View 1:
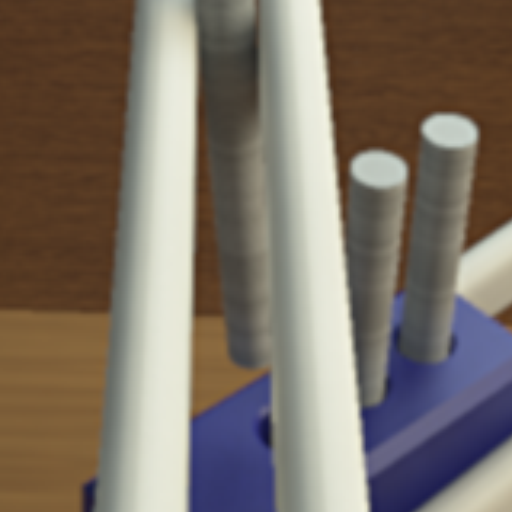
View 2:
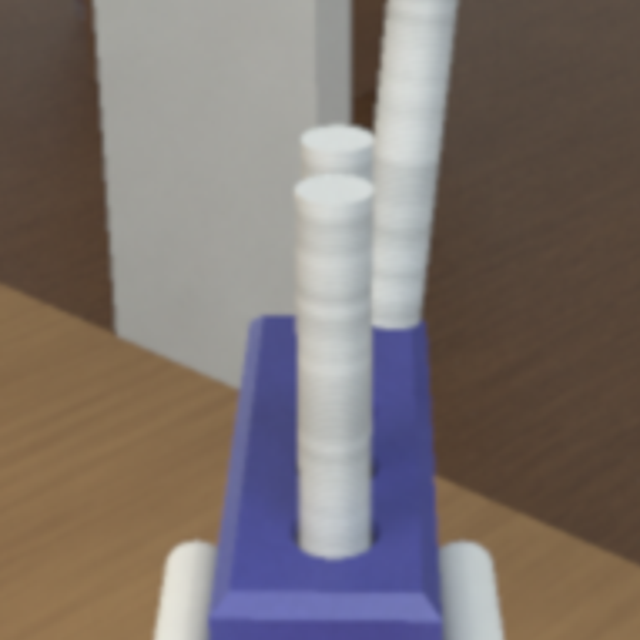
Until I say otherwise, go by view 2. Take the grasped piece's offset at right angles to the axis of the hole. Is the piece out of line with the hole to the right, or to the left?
right

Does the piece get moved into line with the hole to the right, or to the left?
left

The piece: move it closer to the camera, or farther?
Closer

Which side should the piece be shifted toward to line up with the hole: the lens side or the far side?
the lens side

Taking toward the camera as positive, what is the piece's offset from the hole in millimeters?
-1.4 mm

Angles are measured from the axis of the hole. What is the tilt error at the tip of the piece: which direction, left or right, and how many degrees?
Left, 5°

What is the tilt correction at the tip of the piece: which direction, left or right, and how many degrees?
Right, 5°

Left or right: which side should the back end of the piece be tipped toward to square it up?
Left

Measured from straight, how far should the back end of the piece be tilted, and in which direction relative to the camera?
4°, toward the camera

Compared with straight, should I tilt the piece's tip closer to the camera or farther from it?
Farther from the camera.

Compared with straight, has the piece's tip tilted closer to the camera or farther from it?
Closer to the camera.
